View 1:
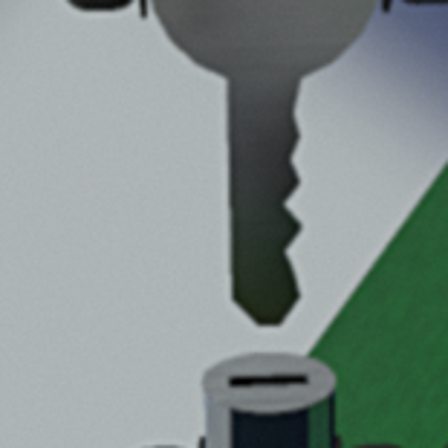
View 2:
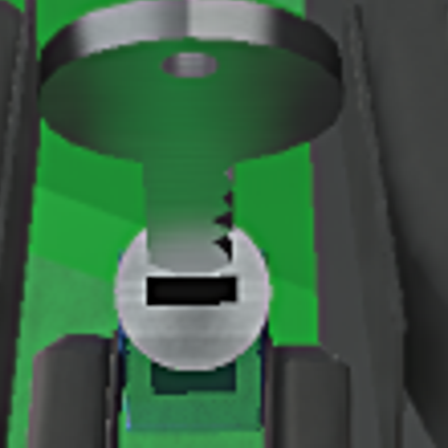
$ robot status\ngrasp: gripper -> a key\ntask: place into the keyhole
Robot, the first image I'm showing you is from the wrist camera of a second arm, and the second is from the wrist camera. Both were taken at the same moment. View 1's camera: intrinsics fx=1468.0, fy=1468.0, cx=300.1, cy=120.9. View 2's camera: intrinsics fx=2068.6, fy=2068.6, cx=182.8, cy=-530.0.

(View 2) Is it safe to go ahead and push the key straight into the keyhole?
Yes. It's lined up and straight, so slide it straight in.
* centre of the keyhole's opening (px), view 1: (268, 380)
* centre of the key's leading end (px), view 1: (269, 322)
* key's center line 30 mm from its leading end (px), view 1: (264, 27)
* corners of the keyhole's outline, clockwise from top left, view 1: (228, 377), (307, 374), (309, 384), (229, 387)
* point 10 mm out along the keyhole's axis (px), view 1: (267, 288)
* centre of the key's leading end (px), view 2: (193, 264)
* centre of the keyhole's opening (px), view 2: (192, 290)
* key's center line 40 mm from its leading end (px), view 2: (189, 59)
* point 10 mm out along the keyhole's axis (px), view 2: (192, 248)
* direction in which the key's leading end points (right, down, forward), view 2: [0.01, 0.65, 0.76]
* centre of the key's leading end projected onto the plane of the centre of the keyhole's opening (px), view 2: (194, 290)
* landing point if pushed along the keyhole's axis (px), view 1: (269, 380)
